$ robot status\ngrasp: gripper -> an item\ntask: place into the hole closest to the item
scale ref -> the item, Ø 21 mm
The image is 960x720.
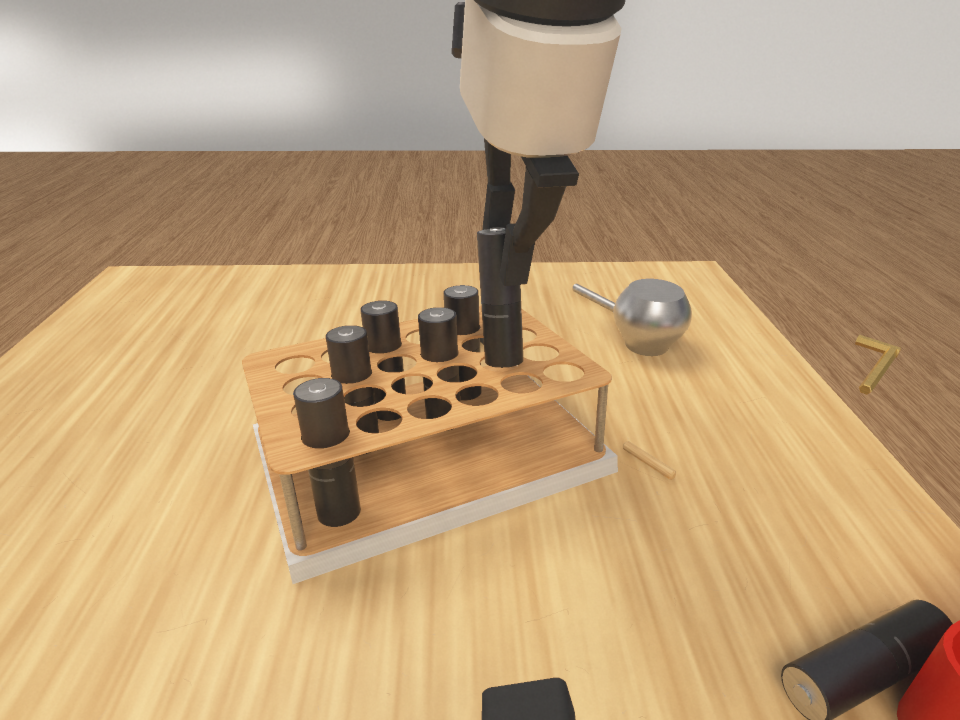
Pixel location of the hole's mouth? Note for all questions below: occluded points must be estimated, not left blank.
(499, 361)
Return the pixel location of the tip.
(504, 361)
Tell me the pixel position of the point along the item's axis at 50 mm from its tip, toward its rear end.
(499, 270)
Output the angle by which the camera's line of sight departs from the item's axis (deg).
70°
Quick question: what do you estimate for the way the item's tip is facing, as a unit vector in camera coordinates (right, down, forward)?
[0.06, 0.94, 0.34]
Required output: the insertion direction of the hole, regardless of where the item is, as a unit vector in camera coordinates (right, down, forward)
[0.03, 0.88, 0.47]
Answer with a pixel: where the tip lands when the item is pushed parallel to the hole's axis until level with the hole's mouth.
(504, 363)
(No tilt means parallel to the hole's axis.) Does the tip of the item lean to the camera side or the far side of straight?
It leans to the camera side, by 8°.
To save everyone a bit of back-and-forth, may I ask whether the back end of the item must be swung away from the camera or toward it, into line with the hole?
Toward
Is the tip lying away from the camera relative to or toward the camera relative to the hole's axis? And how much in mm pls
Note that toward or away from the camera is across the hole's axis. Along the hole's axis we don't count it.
toward, 2.2 mm
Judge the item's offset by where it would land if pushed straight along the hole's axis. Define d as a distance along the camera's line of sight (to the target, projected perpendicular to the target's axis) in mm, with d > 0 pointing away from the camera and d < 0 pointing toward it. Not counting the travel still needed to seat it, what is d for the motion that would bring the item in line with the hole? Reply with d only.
2.2
